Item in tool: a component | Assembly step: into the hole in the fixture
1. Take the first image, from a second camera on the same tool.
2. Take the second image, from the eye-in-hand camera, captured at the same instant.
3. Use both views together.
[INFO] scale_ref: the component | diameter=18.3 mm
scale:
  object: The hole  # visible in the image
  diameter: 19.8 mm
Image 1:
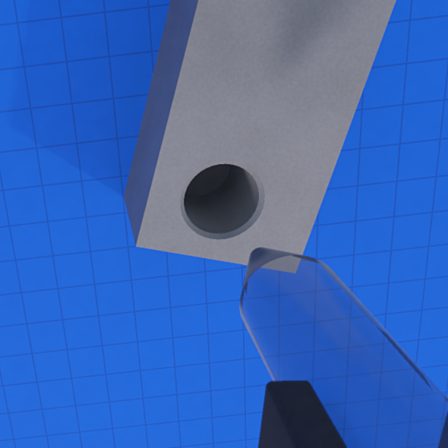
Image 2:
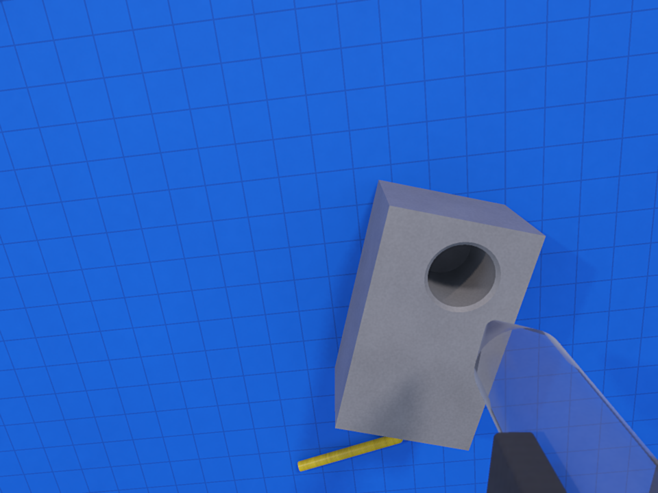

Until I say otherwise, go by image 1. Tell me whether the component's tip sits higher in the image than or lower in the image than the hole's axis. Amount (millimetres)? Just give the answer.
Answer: 0 mm
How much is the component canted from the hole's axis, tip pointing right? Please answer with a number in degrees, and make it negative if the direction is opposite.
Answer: 0
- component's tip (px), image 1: (260, 256)
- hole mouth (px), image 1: (222, 201)
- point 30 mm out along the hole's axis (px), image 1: (259, 255)
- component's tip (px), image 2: (494, 328)
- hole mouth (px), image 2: (462, 278)
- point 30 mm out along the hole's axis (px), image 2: (494, 327)
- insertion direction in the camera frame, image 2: [0.01, -0.33, 0.94]
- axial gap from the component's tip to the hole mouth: 30 mm
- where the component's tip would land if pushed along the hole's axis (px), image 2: (462, 278)
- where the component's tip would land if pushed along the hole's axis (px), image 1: (222, 201)
